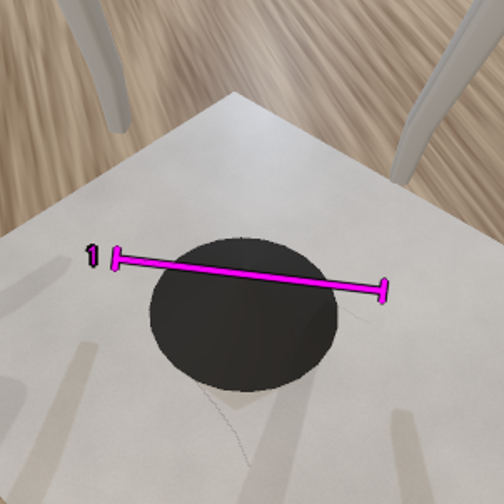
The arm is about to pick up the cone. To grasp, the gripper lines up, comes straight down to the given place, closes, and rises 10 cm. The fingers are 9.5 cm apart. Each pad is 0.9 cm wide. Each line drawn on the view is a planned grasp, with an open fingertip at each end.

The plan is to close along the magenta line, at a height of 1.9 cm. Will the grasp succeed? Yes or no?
No
